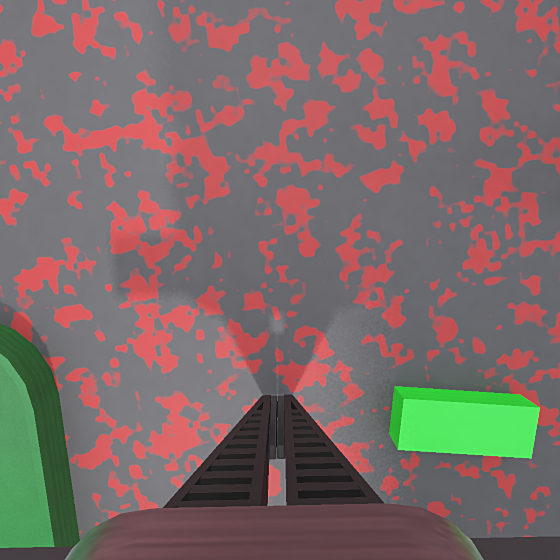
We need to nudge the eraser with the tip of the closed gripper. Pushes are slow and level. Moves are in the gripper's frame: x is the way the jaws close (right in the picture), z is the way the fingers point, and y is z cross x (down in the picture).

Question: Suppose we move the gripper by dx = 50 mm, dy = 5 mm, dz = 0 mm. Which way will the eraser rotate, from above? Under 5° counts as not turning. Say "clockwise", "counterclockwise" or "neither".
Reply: neither

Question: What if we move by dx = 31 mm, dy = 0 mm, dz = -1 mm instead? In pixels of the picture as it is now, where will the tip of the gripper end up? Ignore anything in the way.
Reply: [358, 400]

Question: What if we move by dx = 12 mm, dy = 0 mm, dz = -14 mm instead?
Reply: [312, 419]
